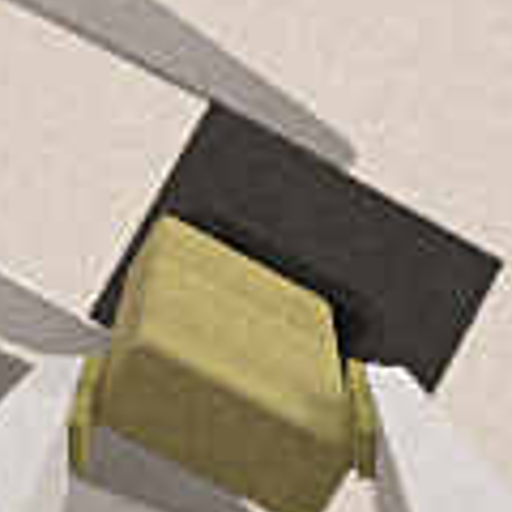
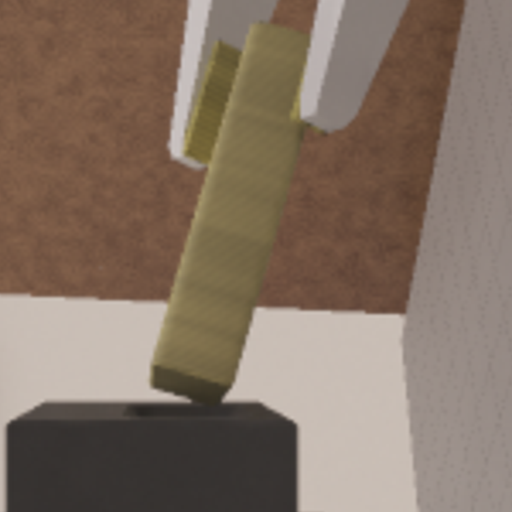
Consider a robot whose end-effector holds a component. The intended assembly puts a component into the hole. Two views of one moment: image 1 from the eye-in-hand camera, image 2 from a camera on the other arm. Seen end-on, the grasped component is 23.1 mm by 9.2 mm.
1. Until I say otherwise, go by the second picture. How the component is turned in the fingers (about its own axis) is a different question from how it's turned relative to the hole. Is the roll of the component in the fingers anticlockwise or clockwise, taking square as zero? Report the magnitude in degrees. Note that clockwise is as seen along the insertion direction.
28° clockwise
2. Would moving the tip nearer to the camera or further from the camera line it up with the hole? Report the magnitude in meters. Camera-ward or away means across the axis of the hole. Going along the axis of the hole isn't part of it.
0.0045 m further
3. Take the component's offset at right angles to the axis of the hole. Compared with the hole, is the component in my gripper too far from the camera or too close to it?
It's too close to the camera.
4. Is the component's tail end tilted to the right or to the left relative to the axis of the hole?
Right
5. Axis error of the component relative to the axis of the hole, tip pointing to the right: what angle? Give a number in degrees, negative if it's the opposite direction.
-16
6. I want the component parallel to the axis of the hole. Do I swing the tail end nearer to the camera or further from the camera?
Nearer
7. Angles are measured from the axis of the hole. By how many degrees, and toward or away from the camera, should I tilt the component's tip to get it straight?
10 degrees, away from the camera.
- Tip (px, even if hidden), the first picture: (229, 290)
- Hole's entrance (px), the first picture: (262, 309)
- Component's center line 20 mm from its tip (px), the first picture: (227, 351)
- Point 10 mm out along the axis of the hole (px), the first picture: (264, 310)
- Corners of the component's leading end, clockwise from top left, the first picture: (164, 215), (329, 305), (293, 363), (129, 274)
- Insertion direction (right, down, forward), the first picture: [-0.03, 0.12, 0.99]
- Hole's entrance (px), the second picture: (186, 410)
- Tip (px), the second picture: (186, 387)
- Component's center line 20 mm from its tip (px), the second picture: (233, 227)
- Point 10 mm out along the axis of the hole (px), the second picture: (186, 326)
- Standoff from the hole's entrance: 0.0029 m
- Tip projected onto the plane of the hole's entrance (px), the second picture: (187, 412)
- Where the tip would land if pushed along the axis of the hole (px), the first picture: (229, 290)
